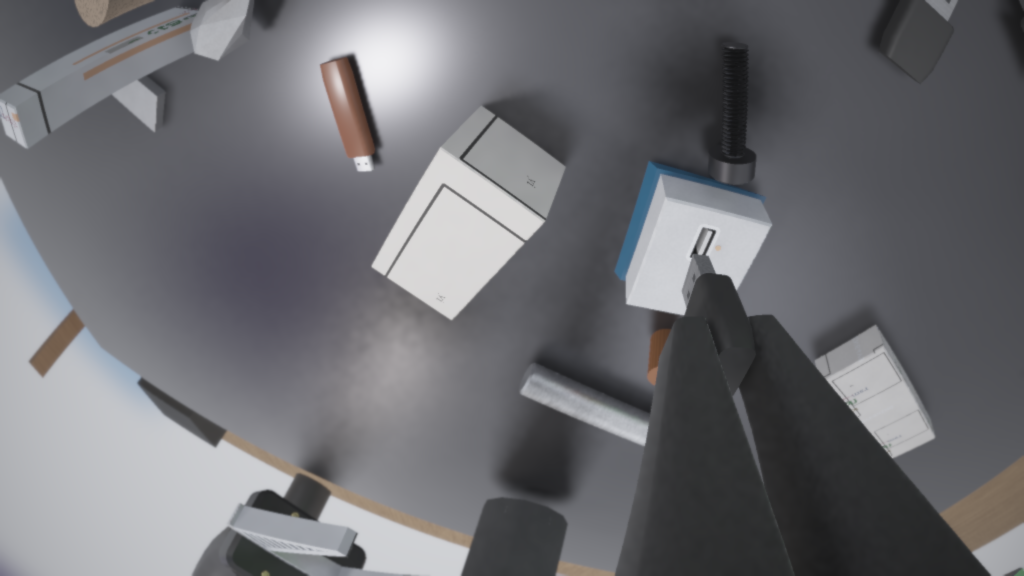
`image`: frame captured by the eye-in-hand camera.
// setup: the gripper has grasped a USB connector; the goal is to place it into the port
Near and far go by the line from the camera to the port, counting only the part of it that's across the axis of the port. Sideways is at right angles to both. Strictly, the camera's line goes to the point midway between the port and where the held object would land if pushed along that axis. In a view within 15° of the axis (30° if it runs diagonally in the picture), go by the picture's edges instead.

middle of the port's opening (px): [702, 244]
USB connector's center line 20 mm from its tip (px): [712, 327]
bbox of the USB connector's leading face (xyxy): [680, 253, 709, 292]
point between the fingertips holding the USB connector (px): [716, 335]
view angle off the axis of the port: 38 degrees
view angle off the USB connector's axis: 39 degrees
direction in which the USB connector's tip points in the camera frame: [0.12, -0.62, 0.78]
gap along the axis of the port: 27.8 mm
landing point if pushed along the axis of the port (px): [681, 213]
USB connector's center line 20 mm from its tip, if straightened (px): [705, 332]
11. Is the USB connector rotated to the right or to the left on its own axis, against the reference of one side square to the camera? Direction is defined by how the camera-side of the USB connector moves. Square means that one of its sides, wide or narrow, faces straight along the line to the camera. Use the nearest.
right
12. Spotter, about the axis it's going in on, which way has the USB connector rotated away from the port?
Counterclockwise
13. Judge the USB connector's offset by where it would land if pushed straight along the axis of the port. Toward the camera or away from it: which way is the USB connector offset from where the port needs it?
Toward
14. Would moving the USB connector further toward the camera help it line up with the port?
No
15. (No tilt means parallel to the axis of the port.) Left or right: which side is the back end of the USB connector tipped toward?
Right
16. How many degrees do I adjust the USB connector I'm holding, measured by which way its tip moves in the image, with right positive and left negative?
5°
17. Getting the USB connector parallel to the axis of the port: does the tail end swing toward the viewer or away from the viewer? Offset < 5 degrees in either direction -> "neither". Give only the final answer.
neither
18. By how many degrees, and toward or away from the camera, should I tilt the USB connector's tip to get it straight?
3 degrees, toward the camera.
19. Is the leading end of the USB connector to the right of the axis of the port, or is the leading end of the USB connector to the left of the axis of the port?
left
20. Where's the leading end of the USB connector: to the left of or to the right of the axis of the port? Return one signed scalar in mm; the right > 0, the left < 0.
-4.2
